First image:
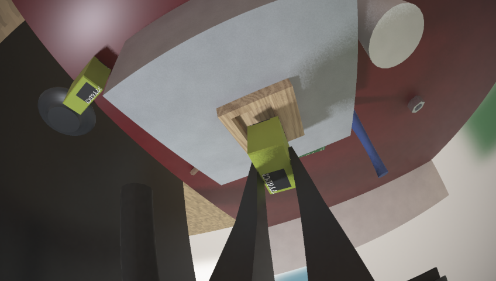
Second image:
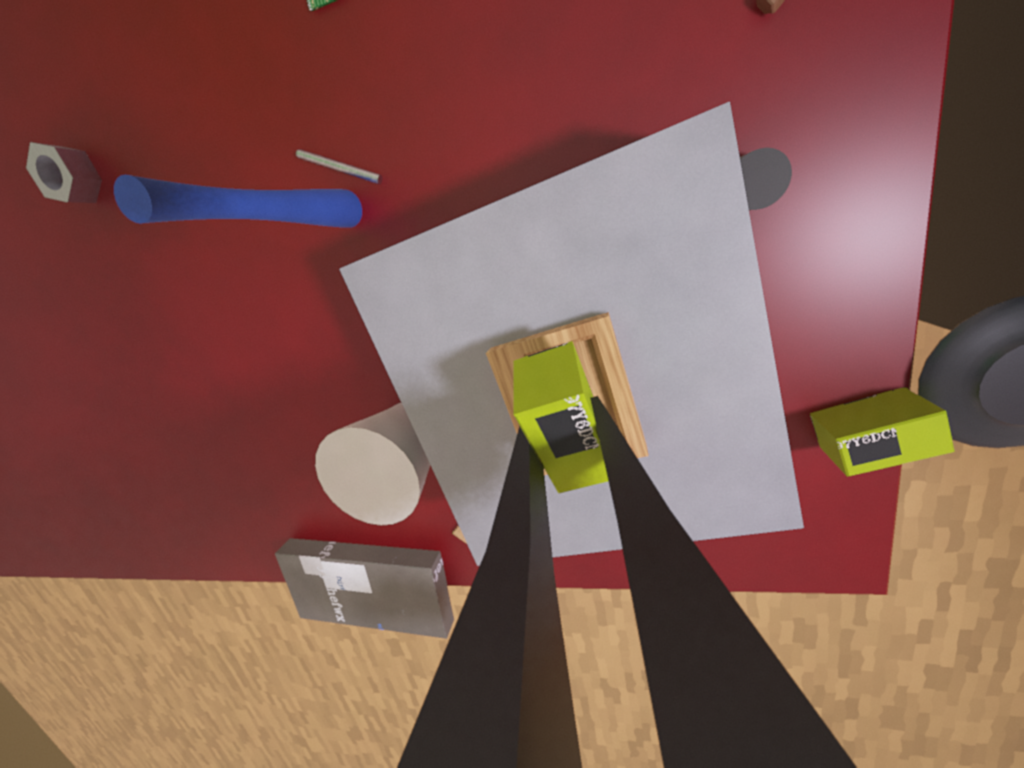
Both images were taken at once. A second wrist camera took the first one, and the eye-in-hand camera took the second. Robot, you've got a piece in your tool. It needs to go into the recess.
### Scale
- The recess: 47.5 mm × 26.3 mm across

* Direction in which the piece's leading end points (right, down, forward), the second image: [0.00, -0.62, 0.78]
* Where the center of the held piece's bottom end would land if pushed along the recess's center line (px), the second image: (563, 384)
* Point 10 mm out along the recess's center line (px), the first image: (266, 140)
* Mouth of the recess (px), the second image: (576, 400)
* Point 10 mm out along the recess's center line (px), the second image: (574, 410)
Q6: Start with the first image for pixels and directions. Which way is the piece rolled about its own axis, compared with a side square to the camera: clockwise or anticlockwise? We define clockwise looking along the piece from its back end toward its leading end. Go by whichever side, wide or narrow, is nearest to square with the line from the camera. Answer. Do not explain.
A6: Anticlockwise
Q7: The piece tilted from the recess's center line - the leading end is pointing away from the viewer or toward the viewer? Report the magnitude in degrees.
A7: Away, 20 degrees
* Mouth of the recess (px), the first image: (262, 130)
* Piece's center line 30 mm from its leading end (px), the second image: (569, 447)
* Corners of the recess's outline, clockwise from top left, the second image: (529, 357), (591, 339), (622, 442), (564, 454)
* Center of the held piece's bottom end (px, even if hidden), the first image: (272, 142)
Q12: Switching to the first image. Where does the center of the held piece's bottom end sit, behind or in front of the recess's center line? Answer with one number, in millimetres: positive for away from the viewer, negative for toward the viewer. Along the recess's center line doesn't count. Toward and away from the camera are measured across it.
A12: 8.2
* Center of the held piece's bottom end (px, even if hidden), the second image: (561, 392)
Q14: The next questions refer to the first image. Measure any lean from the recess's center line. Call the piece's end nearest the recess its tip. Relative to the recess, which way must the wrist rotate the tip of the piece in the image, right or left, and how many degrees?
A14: Left, 7 degrees
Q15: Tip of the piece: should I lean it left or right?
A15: Left.
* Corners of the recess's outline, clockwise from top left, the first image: (234, 119), (270, 104), (284, 138), (256, 149)
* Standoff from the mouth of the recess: 8.4 mm
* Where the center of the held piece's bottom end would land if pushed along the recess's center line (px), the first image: (269, 134)
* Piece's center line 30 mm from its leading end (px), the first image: (276, 171)
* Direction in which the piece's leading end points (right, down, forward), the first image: [0.00, -0.62, 0.78]
